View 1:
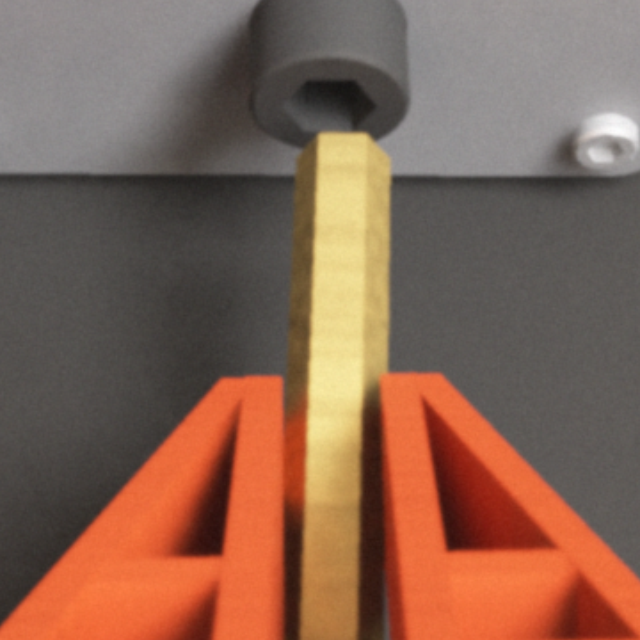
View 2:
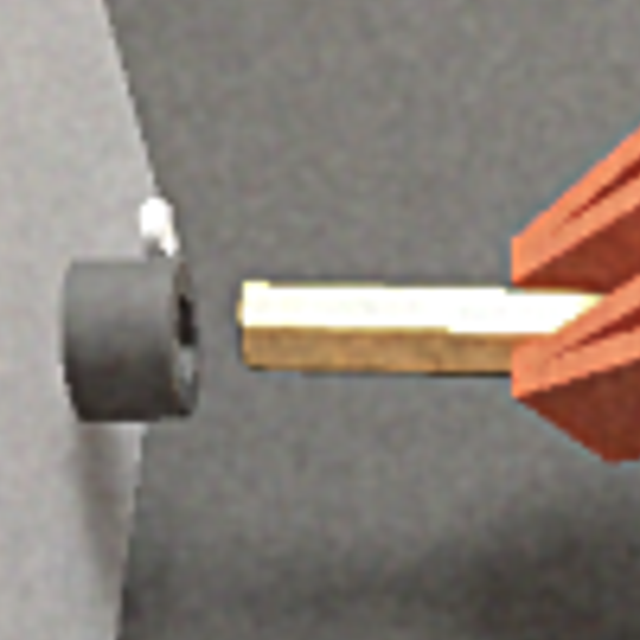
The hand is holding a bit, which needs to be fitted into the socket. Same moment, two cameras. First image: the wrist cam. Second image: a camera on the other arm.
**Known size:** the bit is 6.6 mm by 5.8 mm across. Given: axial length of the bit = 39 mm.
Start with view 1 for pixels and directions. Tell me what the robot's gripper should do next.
Tilt the bit's rear end 3° right, pivoting on its tip. Twist it 2° clockwise, as seen from its rear end. Move the bit 0.9 mm left. Then push it straight in.
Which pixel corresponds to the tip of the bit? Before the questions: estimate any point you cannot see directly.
(343,153)
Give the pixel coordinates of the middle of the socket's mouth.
(329,106)
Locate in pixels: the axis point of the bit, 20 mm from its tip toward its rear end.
(336,403)
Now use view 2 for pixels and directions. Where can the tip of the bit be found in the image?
(245,329)
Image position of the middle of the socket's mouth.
(186,338)
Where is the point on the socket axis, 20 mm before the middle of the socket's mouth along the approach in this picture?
(463,331)
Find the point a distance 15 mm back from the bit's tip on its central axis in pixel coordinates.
(452,334)
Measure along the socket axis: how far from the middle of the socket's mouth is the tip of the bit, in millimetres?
4.1 mm
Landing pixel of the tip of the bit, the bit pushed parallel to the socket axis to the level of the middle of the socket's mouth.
(187,330)
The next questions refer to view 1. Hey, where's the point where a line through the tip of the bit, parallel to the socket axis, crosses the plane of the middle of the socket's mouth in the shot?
(341,107)
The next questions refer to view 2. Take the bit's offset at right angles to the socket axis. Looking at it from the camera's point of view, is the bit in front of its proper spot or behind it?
behind
